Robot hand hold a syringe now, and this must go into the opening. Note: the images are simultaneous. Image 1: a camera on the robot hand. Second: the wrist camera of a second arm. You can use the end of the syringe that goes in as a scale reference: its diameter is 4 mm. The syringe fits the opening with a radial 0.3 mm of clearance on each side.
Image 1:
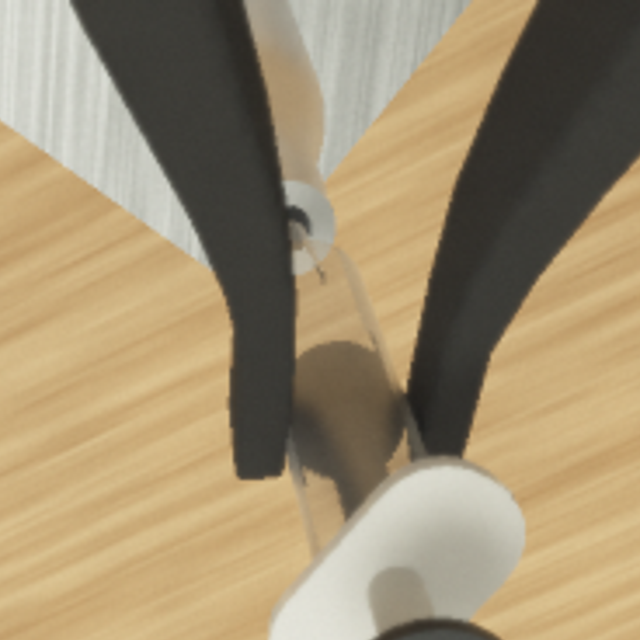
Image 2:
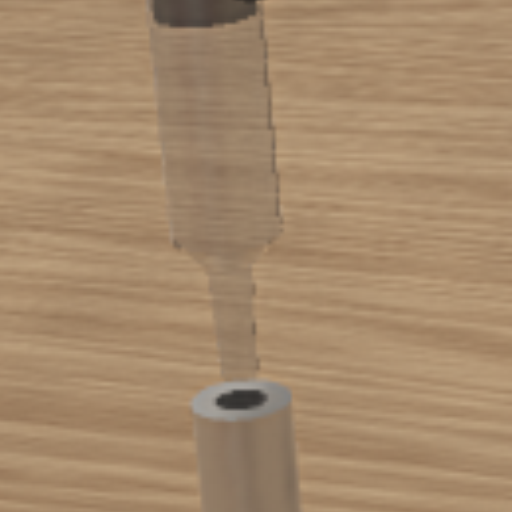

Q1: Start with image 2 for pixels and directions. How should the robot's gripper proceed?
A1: It's lined up and straight, so slide it straight in.
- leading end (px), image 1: (289, 238)
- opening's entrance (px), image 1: (286, 229)
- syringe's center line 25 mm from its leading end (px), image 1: (323, 352)
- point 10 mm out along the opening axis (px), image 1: (298, 271)
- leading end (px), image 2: (239, 375)
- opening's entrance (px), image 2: (241, 399)
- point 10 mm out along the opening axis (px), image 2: (231, 293)
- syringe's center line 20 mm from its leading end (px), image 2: (219, 158)
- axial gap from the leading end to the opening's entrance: 2 mm
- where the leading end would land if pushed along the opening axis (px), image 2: (242, 399)
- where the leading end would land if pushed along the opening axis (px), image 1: (286, 229)
